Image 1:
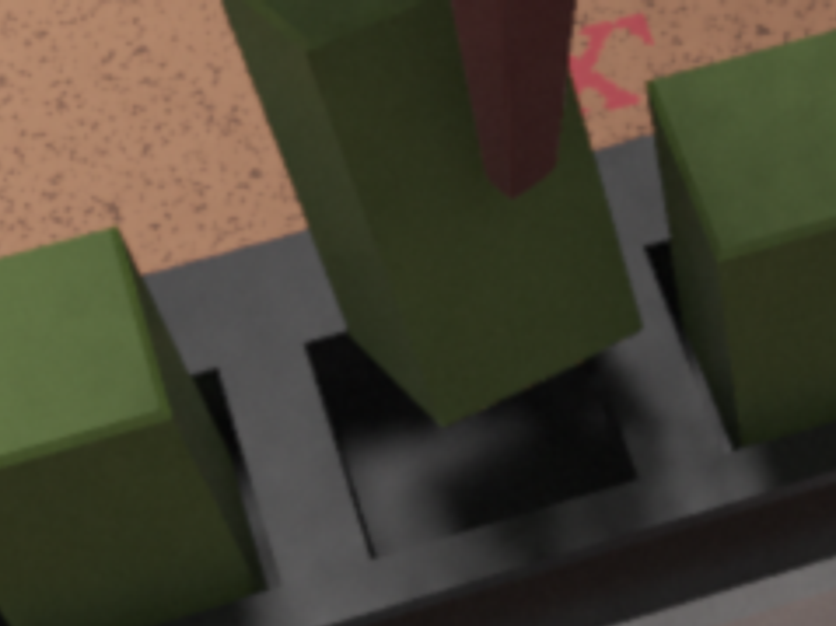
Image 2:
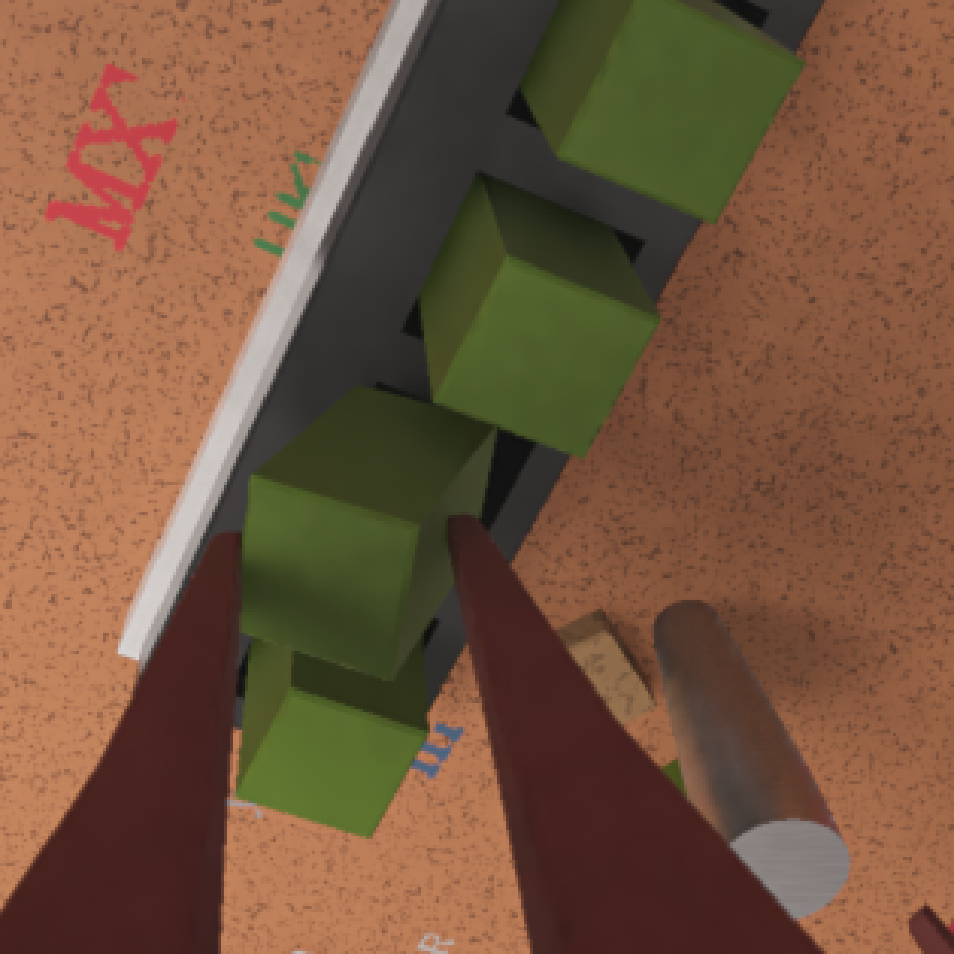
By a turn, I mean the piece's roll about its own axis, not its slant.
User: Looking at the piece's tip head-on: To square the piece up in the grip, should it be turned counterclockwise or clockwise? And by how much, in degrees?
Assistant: 13° clockwise
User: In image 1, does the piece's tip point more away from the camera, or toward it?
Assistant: Away
